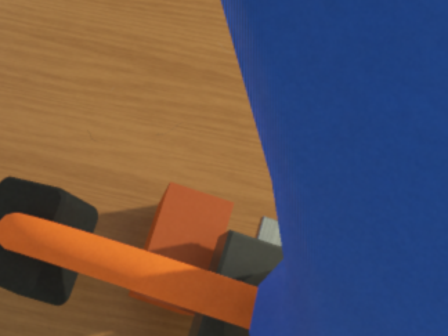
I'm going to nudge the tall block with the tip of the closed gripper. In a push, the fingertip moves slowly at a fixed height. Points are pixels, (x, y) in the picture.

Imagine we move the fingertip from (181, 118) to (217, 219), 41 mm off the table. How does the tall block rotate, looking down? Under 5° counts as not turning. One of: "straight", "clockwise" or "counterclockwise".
clockwise
